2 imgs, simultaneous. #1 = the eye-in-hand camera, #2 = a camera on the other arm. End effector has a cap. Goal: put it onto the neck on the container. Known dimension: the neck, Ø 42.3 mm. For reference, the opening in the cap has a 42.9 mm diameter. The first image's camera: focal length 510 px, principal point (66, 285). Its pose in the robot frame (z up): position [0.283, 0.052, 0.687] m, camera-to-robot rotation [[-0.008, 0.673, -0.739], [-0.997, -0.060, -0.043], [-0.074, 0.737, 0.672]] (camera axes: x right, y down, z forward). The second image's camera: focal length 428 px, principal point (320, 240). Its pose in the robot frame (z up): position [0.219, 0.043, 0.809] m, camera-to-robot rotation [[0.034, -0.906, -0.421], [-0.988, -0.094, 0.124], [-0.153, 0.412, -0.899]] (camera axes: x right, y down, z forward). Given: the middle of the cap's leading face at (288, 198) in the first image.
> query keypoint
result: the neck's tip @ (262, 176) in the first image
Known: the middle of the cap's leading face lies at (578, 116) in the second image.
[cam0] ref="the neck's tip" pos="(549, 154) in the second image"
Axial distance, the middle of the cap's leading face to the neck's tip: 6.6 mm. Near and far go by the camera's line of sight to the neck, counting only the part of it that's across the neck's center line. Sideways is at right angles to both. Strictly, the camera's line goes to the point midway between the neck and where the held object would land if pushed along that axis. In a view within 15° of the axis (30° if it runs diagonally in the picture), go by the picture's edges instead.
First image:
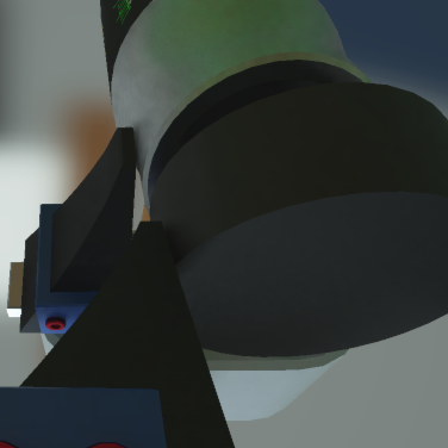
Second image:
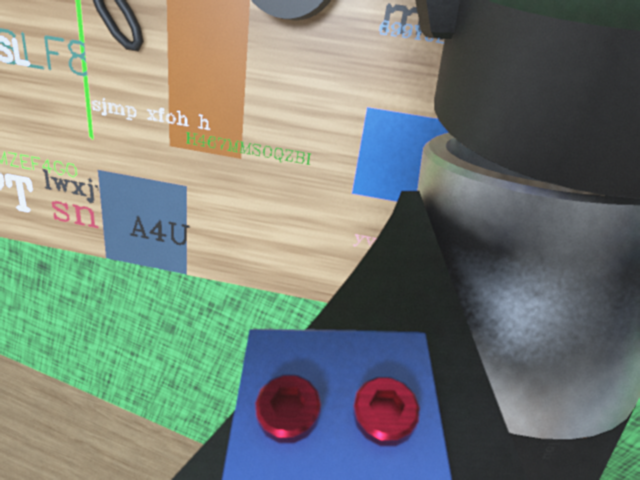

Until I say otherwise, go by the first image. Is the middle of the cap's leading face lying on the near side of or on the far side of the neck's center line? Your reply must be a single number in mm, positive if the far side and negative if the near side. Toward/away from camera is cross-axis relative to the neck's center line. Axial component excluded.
2
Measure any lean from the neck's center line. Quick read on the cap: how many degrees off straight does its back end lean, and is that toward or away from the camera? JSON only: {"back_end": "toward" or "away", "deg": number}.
{"back_end": "away", "deg": 12}
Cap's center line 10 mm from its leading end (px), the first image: (301, 247)
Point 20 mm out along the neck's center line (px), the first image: (297, 248)
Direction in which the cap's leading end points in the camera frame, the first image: [0.03, -0.86, 0.51]
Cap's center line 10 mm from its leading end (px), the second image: (604, 53)
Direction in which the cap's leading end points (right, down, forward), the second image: [0.01, 0.75, 0.66]
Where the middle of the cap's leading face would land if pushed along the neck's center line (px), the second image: (566, 155)
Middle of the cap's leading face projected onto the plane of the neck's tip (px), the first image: (277, 177)
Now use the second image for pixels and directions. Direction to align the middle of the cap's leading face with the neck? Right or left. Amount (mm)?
3 mm left
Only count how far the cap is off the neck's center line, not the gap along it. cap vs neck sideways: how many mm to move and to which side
3 mm, left
